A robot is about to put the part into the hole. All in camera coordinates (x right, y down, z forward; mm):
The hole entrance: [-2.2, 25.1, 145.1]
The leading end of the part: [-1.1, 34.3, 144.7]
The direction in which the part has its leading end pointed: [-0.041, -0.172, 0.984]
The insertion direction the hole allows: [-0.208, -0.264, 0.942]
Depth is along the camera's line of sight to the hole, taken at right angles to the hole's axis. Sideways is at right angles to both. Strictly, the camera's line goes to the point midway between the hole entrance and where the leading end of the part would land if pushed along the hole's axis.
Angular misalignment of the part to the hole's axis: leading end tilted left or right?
right
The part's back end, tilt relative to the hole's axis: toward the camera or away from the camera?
toward
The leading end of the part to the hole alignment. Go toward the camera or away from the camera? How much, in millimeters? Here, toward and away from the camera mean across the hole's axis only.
toward, 8.4 mm
